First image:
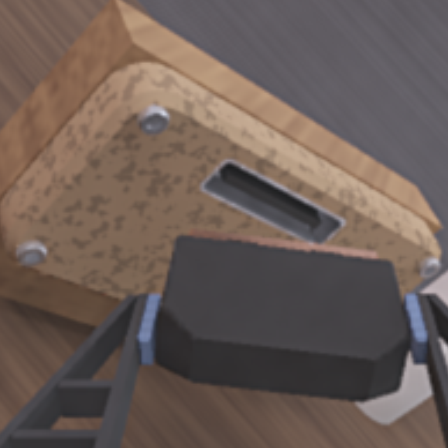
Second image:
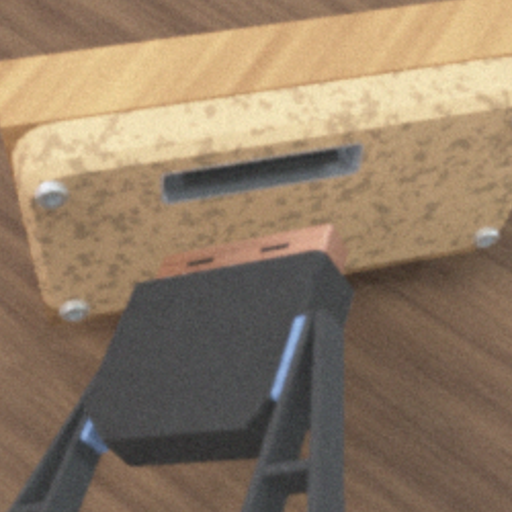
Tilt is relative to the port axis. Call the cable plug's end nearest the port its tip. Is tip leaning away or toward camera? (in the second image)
away
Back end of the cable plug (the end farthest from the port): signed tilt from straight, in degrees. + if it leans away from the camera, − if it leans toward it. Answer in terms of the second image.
-10°
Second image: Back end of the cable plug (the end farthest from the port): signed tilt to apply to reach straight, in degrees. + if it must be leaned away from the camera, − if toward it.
10°
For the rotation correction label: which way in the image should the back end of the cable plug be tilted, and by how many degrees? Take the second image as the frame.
Right, 28°
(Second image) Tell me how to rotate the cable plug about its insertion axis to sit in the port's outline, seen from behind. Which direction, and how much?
Clockwise, 34 degrees
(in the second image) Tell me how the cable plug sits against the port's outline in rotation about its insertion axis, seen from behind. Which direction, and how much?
Counterclockwise, 34 degrees
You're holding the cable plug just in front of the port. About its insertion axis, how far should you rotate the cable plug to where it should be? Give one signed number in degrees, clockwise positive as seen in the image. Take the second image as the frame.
+34°
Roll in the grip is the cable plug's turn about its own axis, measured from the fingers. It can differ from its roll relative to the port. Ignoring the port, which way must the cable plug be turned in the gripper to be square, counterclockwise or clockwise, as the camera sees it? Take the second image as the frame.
It must be turned counterclockwise in the gripper.
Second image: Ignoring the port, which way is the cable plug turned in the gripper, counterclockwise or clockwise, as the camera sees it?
It's turned clockwise in the gripper.
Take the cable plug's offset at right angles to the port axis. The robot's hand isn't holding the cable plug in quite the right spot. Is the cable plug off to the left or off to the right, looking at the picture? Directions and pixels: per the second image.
It's off to the left.
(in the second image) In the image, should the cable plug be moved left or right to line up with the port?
Right
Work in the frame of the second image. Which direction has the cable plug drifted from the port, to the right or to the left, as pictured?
It has drifted to the left.
